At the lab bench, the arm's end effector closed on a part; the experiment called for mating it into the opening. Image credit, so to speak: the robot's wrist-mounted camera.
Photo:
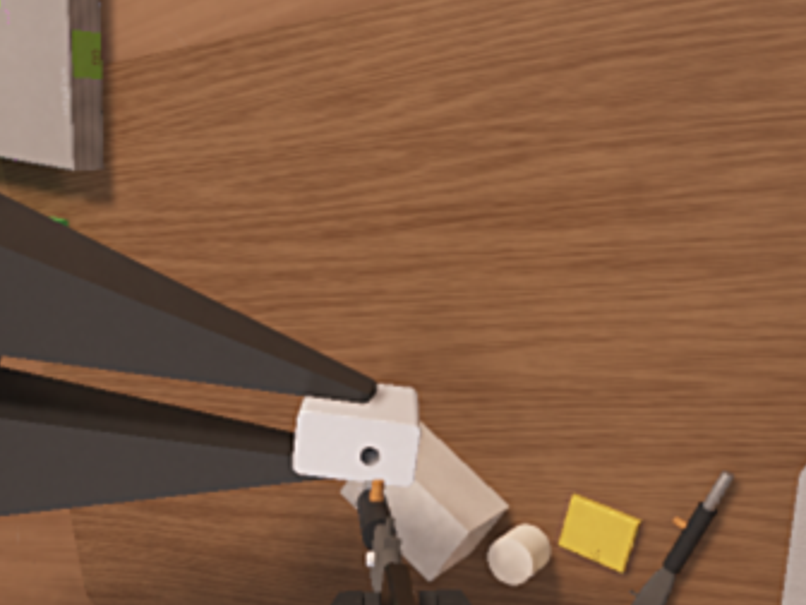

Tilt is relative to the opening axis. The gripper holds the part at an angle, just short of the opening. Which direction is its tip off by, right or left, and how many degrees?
Left, 4 degrees
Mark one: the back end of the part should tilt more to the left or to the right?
left
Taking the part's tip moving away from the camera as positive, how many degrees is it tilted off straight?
6°
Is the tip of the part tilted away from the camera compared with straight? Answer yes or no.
yes
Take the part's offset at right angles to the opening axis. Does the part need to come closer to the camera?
Yes.
